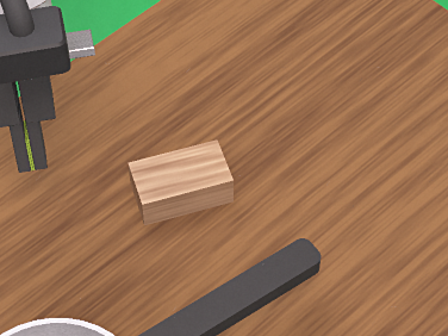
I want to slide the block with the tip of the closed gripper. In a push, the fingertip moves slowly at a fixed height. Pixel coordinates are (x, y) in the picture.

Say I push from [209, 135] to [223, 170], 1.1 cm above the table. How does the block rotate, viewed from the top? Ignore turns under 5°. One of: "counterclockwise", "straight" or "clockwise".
clockwise
